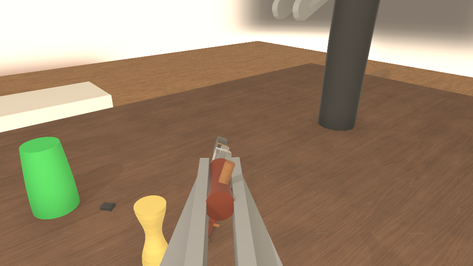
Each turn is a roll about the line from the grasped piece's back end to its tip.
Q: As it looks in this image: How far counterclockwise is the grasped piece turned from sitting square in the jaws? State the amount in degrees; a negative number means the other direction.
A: -19
